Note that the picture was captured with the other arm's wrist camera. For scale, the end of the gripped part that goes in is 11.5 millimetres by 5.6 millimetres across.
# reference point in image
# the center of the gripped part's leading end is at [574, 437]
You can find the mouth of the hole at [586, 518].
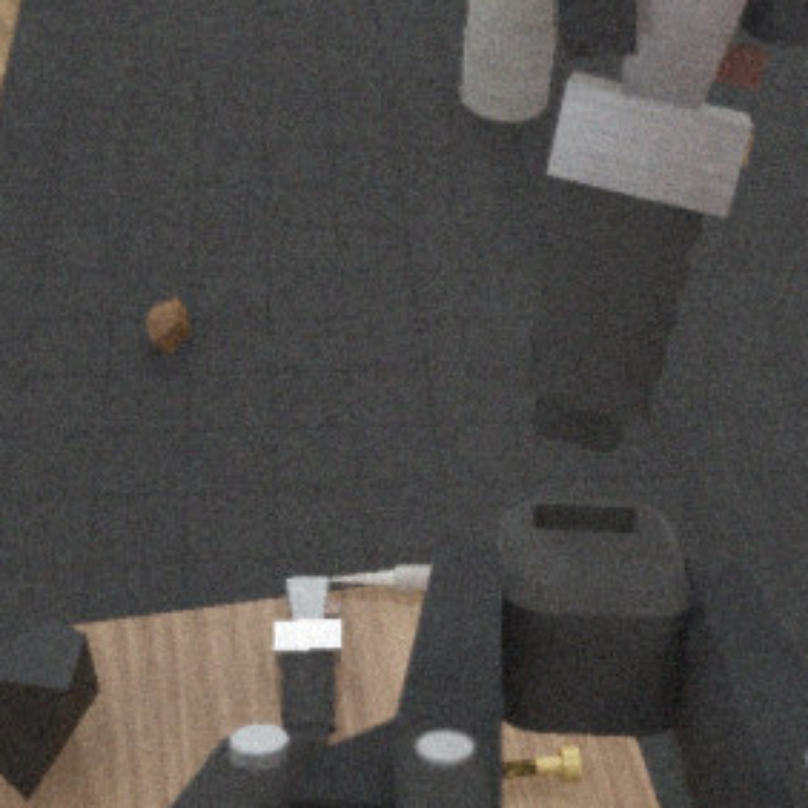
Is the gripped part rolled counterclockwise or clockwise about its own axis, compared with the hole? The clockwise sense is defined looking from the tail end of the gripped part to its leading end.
clockwise
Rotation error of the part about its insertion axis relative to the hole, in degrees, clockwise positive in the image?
+8
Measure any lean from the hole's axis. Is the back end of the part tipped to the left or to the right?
right
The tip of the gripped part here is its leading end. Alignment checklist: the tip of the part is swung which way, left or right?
left
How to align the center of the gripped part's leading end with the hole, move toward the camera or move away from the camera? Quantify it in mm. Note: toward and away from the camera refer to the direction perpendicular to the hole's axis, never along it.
toward, 6.3 mm
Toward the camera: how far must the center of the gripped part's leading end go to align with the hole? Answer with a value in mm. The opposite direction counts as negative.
6.3
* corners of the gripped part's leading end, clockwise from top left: [539, 422], [612, 440], [611, 453], [535, 435]
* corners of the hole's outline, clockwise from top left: [533, 503], [635, 508], [641, 533], [535, 528]
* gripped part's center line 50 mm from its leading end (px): [674, 41]
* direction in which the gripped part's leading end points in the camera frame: [-0.22, 0.91, 0.36]
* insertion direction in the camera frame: [-0.07, 0.93, 0.36]
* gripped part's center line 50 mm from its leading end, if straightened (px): [609, 30]
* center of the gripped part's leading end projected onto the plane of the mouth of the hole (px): [569, 495]
